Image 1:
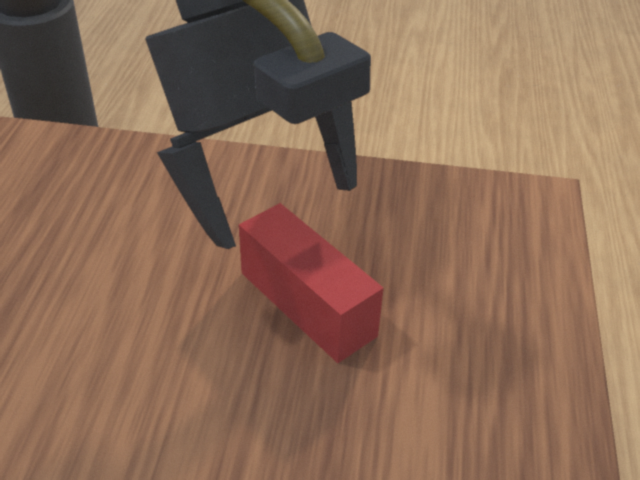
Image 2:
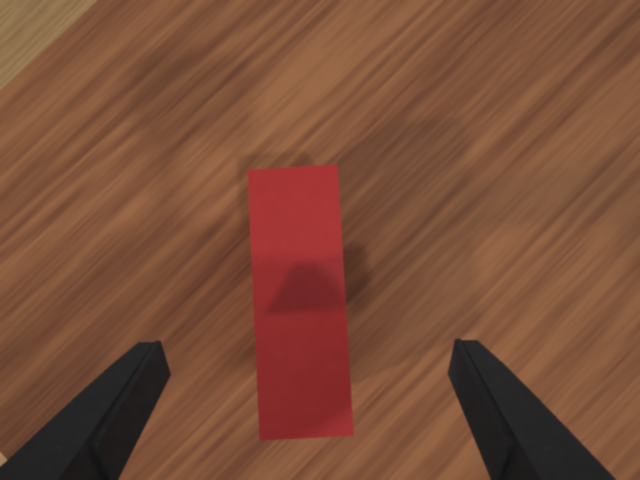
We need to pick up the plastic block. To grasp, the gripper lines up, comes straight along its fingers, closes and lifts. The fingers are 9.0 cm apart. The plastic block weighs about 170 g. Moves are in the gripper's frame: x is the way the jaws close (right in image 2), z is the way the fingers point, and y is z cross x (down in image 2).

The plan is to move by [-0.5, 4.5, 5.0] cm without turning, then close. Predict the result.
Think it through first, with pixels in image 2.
Open fingertips: [216, 347] and [392, 346]
Their height above the table: 0.8 cm
Way in: clear.
The fingers overlap it by 4.7 cm from their tips.
Width at the pads: 3.6 cm
Once gripped, the pads press on it head-on.
Weight: about 170 g
Center of mass: [303, 293]
The pads can hold that.
Answer: It's held firmly, and lifts cleanly.

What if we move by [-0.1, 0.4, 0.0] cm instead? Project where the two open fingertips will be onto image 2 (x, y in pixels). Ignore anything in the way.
[165, 366] and [445, 365]

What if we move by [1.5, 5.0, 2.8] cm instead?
[249, 390] and [446, 389]
